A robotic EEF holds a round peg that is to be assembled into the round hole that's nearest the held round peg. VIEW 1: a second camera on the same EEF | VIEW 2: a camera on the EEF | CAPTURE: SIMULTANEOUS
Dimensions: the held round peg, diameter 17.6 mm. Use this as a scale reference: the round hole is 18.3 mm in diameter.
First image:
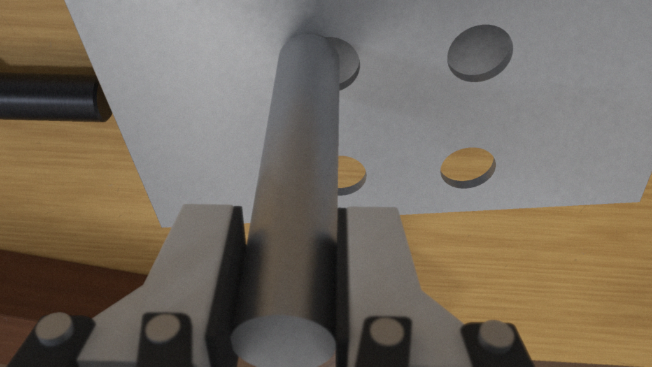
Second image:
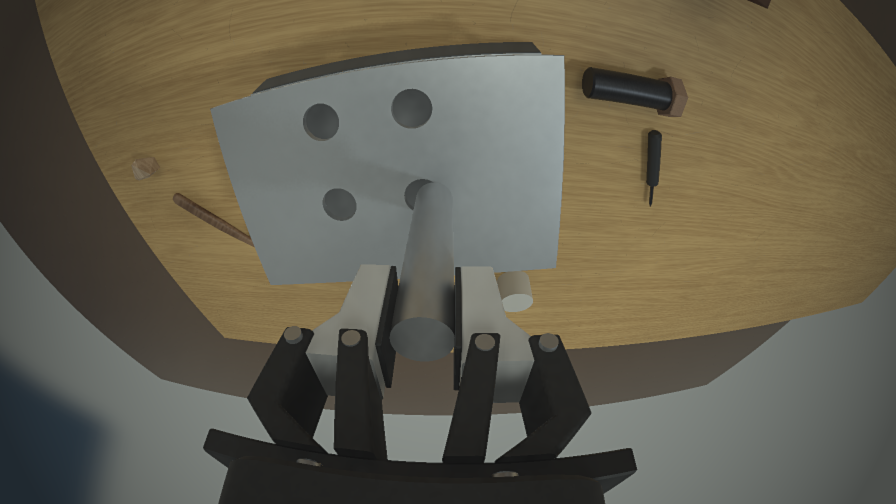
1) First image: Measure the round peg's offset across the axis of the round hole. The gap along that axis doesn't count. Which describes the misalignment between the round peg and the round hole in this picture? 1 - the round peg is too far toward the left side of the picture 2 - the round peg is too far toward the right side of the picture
1

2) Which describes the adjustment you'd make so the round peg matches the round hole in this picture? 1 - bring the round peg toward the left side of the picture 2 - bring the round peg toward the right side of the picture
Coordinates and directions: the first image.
2

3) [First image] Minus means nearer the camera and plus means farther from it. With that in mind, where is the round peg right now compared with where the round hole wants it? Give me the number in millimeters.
-1.0 mm

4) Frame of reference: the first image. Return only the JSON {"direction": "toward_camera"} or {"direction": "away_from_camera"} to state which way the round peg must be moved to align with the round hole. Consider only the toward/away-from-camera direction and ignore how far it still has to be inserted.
{"direction": "away_from_camera"}

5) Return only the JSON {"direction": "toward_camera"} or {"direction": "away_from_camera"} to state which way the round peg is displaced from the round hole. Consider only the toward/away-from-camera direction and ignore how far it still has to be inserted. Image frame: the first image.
{"direction": "toward_camera"}
